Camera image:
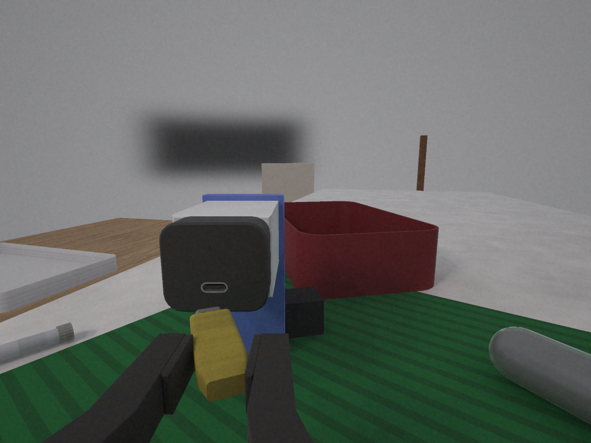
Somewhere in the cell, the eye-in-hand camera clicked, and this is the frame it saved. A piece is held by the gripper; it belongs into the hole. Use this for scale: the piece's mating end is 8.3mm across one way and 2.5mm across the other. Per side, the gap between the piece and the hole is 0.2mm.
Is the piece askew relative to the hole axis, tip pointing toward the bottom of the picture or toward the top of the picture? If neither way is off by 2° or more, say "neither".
neither

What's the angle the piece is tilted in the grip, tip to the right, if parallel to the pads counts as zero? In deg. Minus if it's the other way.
-21.6

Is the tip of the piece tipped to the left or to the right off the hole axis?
Left

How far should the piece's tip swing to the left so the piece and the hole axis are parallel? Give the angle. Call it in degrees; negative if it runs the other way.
-21.6

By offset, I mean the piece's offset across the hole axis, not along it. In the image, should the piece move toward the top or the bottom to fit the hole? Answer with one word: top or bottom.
top

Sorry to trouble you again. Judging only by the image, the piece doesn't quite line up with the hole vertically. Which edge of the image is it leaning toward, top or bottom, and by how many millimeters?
Bottom, 5 mm

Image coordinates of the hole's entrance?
[214, 287]

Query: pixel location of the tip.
[208, 311]

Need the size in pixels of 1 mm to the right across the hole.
2.8

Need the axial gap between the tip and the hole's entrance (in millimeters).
8 mm

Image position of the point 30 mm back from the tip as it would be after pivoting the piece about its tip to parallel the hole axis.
[173, 368]

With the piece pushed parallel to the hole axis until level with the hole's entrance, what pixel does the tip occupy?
[214, 300]
